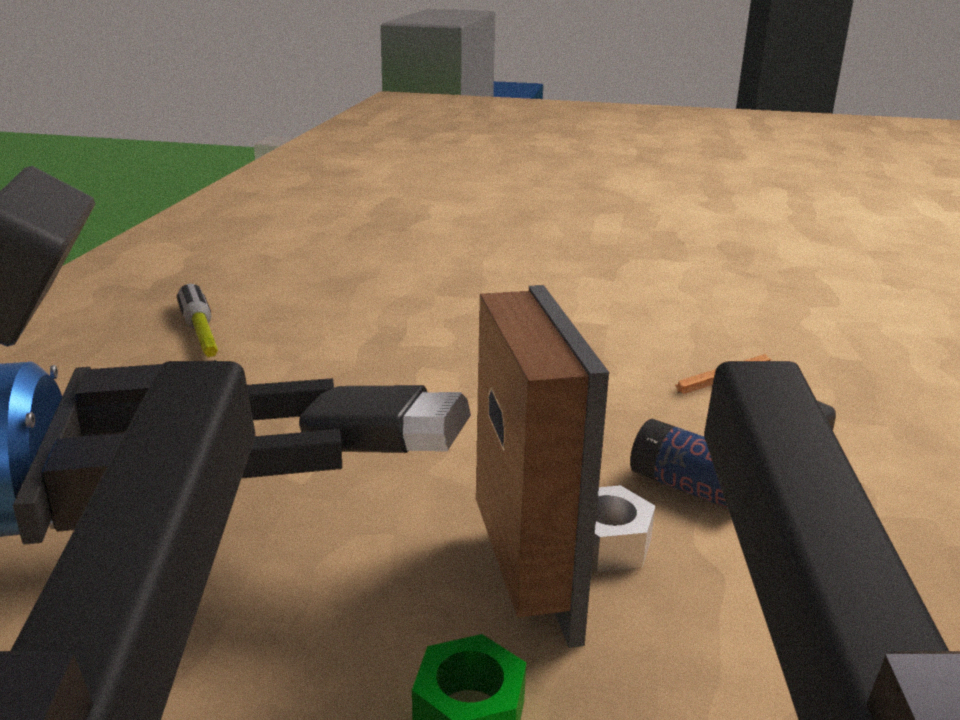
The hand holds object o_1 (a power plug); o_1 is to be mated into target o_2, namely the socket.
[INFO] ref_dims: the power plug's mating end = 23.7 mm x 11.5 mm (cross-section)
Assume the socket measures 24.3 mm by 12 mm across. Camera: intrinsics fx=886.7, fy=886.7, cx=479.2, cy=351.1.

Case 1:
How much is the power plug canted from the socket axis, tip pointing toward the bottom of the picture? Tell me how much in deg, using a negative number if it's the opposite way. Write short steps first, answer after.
Tip at x=456, y=418
50 mm back along its center line: x=330, y=417
If it were straight, that would be at x=308, y=431
The difference has a component of 12.2 px toward the top of the picture
At about 2.88 px/mm, that's 12.2 / 2.88 = 4.2 mm
Its back end leans asin(4.2 / 50) = 5° that way, so its tip points toward the bottom of the picture
So: 5

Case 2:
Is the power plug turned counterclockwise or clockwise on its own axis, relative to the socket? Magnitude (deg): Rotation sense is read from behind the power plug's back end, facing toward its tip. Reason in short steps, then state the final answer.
Across its tip, its midline runs from x=453, y=403 to x=460, y=432
Matched to the socket, that would run from x=453, y=403 to x=460, y=432
So it's rolled about 0°
So: 0°

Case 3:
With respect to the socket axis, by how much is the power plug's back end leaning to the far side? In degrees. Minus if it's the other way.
33

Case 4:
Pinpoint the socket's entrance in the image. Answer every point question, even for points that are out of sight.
x=496, y=415

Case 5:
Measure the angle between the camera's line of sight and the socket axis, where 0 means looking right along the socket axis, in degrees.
78°

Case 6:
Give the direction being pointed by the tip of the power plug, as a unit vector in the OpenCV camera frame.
[0.93, -0.02, -0.37]

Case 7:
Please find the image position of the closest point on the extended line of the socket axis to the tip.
x=456, y=419

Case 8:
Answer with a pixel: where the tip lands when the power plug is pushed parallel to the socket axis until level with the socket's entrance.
x=496, y=415
